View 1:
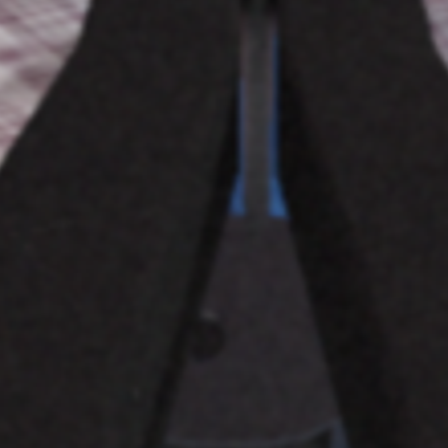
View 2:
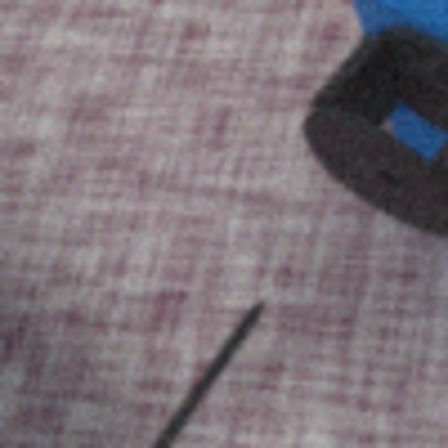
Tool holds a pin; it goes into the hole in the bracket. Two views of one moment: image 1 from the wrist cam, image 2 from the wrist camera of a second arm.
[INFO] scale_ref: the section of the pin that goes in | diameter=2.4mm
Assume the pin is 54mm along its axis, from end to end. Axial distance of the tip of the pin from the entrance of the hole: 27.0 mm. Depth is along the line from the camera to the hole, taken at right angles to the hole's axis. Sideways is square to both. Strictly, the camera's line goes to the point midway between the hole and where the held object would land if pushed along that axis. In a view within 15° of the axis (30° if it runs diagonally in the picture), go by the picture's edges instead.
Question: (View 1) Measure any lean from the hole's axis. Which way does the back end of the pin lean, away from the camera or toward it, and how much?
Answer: Away from the camera, 2 degrees.
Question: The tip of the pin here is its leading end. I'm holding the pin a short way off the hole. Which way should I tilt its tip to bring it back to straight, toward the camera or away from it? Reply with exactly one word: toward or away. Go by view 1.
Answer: away
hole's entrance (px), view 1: (199, 336)
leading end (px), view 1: (256, 236)
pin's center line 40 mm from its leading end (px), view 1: (258, 14)
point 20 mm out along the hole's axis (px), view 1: (197, 264)
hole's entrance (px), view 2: (394, 182)
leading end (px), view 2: (265, 298)
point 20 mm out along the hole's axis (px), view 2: (319, 279)
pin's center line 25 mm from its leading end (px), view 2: (171, 430)
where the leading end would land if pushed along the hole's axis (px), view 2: (367, 168)
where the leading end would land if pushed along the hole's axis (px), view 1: (253, 335)
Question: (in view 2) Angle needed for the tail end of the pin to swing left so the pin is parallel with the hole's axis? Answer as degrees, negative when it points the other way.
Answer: 1
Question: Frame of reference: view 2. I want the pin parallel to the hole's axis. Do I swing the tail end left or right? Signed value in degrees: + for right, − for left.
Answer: -1
